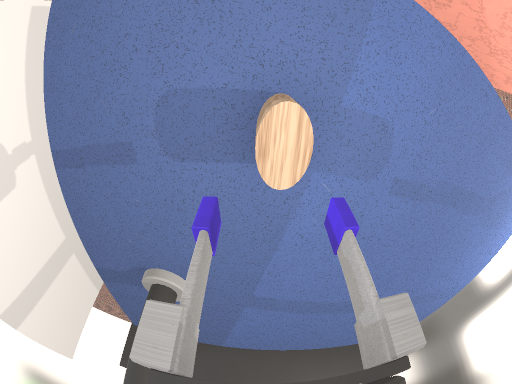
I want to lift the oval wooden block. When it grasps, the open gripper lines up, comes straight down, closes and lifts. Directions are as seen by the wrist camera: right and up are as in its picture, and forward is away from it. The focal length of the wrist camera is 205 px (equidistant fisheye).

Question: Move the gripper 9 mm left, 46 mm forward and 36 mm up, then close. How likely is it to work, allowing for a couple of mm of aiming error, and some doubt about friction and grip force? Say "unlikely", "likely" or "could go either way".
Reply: unlikely

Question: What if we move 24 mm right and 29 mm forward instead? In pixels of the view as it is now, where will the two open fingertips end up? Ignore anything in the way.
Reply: [258, 207] and [342, 207]

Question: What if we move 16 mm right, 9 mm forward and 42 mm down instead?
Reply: [247, 270] and [340, 267]

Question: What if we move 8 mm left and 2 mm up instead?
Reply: [207, 207] and [315, 208]

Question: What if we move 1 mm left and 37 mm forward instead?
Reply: [226, 206] and [310, 207]
